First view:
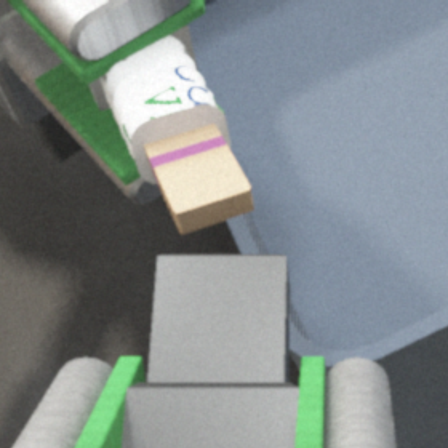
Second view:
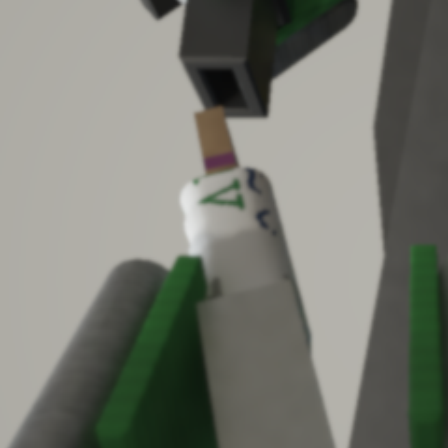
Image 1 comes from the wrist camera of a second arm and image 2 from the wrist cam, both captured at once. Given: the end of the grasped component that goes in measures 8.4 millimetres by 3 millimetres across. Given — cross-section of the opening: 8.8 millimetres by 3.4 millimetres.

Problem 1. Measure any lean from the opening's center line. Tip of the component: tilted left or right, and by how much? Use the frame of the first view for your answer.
Right by 20°

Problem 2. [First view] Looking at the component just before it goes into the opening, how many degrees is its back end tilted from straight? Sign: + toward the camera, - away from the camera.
-23°

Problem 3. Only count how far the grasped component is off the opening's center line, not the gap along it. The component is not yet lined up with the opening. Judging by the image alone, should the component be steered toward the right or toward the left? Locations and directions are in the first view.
Toward the right

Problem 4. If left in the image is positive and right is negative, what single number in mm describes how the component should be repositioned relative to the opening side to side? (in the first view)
-1.4 mm

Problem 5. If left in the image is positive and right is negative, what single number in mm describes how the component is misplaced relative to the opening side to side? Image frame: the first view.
+1.4 mm
